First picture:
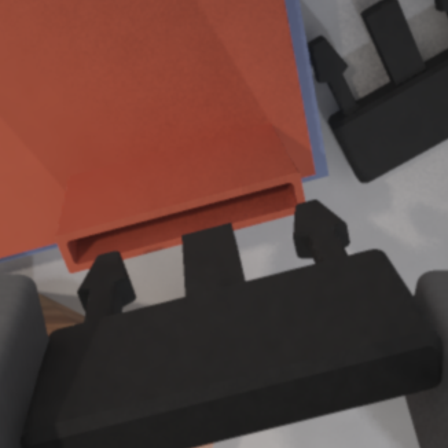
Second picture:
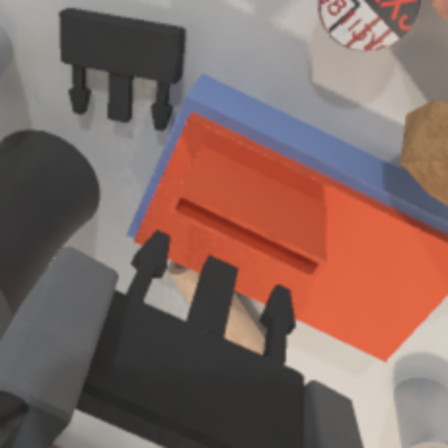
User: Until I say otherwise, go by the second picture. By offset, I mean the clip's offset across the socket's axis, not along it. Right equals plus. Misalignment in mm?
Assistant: -4.2 mm

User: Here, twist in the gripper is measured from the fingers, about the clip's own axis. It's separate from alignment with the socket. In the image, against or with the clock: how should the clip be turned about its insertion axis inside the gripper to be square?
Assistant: with the clock

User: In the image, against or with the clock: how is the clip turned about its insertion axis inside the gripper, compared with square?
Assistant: against the clock

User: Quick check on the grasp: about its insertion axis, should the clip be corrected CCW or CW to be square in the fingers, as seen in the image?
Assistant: CW

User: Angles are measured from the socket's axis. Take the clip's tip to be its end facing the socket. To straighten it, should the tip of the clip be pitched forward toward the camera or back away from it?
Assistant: The tip should be pitched back away from the camera.

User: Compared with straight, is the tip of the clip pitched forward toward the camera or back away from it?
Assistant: The tip is pitched forward toward the camera.

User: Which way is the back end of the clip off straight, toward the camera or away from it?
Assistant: Away from the camera, by 3°.

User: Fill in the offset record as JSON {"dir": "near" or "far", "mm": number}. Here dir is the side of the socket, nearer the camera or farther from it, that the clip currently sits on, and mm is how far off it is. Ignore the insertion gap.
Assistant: {"dir": "far", "mm": 1.1}
